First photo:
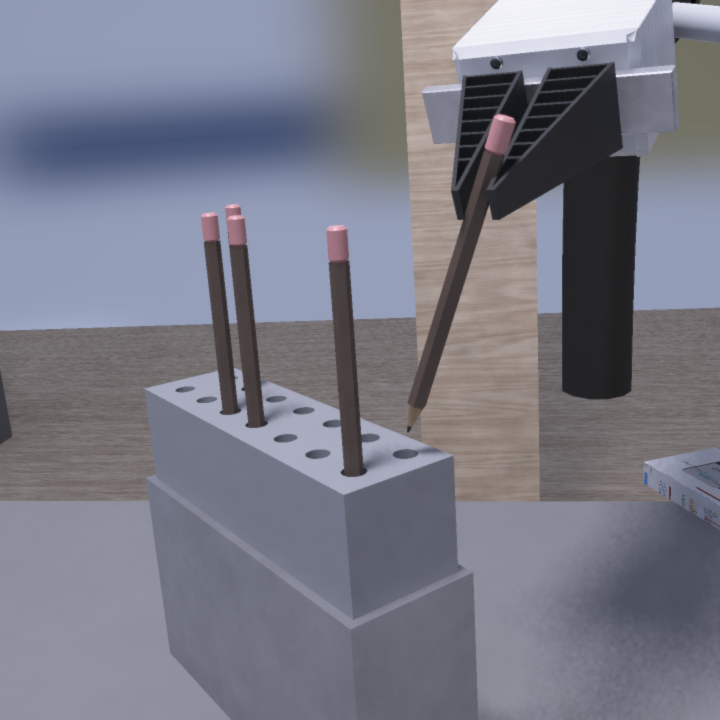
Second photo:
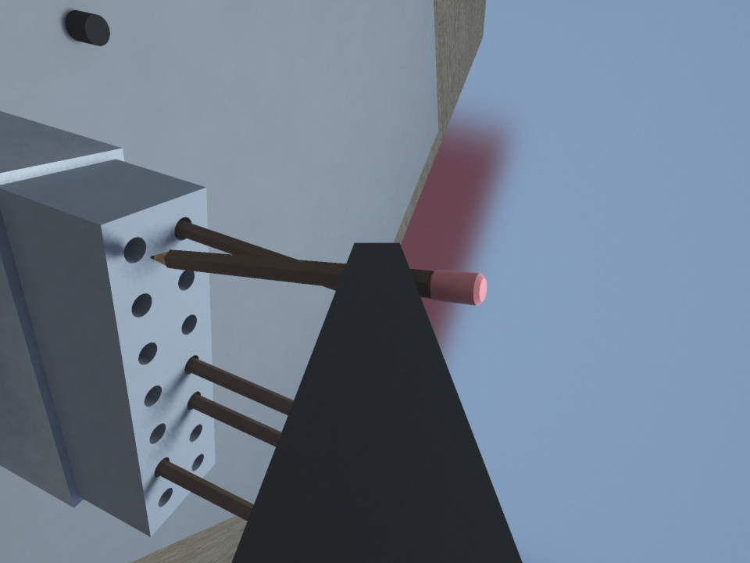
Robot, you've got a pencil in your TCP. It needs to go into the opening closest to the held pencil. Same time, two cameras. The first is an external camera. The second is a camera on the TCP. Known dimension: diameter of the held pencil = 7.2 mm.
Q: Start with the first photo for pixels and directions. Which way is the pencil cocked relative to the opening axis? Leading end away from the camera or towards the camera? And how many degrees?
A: 9 degrees away

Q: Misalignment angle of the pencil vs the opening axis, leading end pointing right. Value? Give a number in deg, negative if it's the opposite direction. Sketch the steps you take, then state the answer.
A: Leading end at (407, 432)
50 mm back along its center line: (444, 313)
If it were straight, that would be at (401, 303)
The difference has a component of 42.4 px right
At about 2.78 px/mm, that's 42.4 / 2.78 = 15.3 mm
Its back end leans asin(15.3 / 50) = 18° that way, so its leading end points left
Answer: -18
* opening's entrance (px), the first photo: (405, 453)
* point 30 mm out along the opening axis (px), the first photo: (401, 379)
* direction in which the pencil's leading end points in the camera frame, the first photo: [-0.24, 0.88, 0.41]
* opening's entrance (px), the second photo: (135, 250)
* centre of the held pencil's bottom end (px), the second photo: (151, 257)
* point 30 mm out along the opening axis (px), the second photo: (203, 275)
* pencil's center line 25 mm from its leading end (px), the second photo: (197, 261)
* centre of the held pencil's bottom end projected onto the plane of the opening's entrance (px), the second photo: (132, 250)
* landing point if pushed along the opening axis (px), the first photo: (409, 453)

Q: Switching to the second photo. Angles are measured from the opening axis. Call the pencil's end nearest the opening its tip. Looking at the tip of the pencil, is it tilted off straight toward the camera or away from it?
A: Away
